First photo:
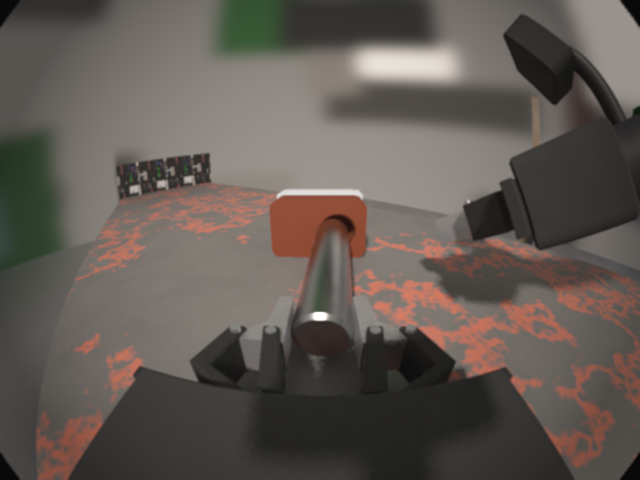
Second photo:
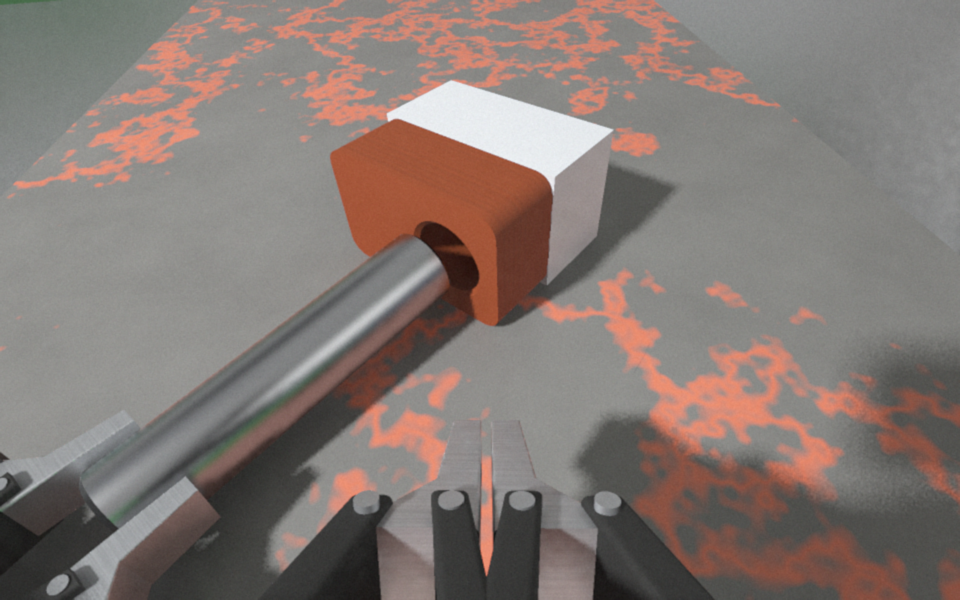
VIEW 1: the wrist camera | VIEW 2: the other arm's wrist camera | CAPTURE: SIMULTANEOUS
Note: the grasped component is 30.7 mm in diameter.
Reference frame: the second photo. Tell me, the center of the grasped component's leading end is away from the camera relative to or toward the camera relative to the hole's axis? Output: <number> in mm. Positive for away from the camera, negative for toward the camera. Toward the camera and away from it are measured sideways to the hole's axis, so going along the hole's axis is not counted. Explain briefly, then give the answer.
The second photo: tip at (426, 261), hole at (445, 260)
The first photo: tip at (332, 233), hole at (338, 232)
Let g be the gap along the axis, d the offset away from the second photo's camera, and s the offset downward in the second photo
s ≈ -4.6 mm
In the second photo it looks 6.8 mm out along the axis: 0.86 g + 0.52 d + 0.01 s = 6.8
In the first photo it looks -5.5 mm across the axis (right is positive): -0.73 d + 0.68 s = -5.5
Solving: g = 6.0 mm, d = 3.2 mm
So: 3.2

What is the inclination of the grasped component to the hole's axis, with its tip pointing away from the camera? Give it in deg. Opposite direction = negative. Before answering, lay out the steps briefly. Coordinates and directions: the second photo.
Tip at (426, 261)
50 mm back along its center line: (331, 338)
If it were straight, that would be at (331, 334)
The difference has a component of 3.2 px away from the camera
At about 0.77 px/mm, that's 3.2 / 0.77 = 4.2 mm
Its back end leans asin(4.2 / 50) = 5° that way, so its tip points toward the camera
So: -5
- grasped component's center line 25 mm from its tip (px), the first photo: (331, 244)
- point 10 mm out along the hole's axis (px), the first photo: (338, 235)
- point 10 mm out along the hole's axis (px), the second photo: (429, 273)
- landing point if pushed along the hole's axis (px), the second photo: (435, 254)
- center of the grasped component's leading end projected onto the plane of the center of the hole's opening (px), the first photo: (332, 231)
